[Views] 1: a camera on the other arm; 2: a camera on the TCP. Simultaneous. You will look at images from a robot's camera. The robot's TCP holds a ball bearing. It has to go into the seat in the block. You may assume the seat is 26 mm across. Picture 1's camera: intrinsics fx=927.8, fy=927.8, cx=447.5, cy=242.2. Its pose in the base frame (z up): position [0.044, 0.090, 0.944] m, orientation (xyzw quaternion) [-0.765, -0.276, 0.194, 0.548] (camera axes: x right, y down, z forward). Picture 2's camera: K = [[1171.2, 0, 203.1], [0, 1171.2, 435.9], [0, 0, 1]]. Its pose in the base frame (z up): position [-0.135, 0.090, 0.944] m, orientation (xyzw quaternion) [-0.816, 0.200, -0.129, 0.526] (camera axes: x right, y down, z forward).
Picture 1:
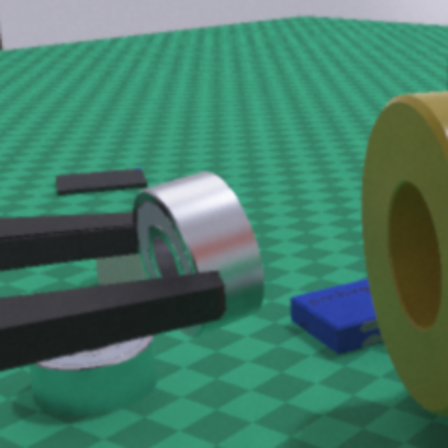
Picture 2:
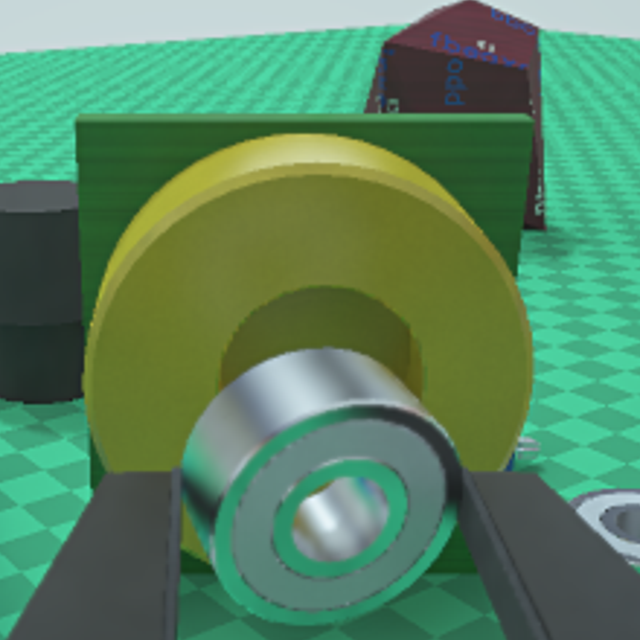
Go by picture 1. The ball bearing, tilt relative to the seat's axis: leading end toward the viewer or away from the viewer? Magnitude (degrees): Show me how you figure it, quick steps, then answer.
If it were straight, the ball bearing would be seen about 81° from end-on
It's seen about 69° from end-on
Its rear end leans 81 - 69 = 12° toward the viewer, so its leading end points away from the viewer
So: away, 12°
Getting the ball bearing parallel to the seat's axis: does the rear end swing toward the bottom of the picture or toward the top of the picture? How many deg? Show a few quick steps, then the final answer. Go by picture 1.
Leading end at (225, 244)
10 mm back along its center line: (169, 263)
If it were straight, that would be at (163, 252)
The difference has a component of 12.6 px toward the bottom of the picture
At about 6.17 px/mm, that's 12.6 / 6.17 = 2.0 mm
Its rear end leans asin(2.0 / 10) = 12° that way, so its leading end points toward the top of the picture
So: up, 12°
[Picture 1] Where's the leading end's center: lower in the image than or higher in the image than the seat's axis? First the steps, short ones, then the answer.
Leading end at (225, 244), seat at (412, 256)
Gap along the axis ≈ 31.4 mm
Pushed straight in, it lands at (402, 223)
Its miss has a component of 34.0 px toward the top of the picture
Scale that way ≈ 5.61 px/mm
Offset = 34.0 / 5.61 = 6.1 mm
So: higher
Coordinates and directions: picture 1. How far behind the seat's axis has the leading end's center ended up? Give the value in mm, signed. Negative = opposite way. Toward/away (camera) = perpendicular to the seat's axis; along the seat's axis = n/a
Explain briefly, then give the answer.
Picture 1: leading end at (225, 244), seat at (412, 256)
Picture 2: leading end at (301, 461), seat at (321, 386)
Let g be the gap along the axis, d the offset away from picture 1's camera, and s the offset downward in picture 1
s ≈ -6.1 mm
In picture 1 it looks 30.6 mm out along the axis: 0.94 g + 0.34 d + 0.01 s = 30.6
In picture 2 it looks -3.7 mm across the axis (right is positive): -1.0 d + 0.08 s = -3.7
Solving: g = 31.5 mm, d = 3.2 mm
So: 3.2
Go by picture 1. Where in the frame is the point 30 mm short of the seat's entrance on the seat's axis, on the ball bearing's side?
(242, 279)
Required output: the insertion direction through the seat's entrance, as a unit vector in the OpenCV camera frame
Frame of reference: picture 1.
[0.92, -0.12, 0.37]
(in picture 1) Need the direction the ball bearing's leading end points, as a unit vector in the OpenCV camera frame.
[0.77, -0.31, 0.56]
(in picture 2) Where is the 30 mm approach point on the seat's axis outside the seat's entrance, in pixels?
(348, 495)
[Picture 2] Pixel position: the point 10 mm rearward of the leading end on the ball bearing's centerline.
(338, 516)
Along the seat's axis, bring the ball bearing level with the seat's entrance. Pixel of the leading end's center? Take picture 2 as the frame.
(282, 352)
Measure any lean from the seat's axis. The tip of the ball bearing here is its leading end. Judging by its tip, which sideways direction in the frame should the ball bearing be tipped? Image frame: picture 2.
Right
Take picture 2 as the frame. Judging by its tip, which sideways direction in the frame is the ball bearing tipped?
Left
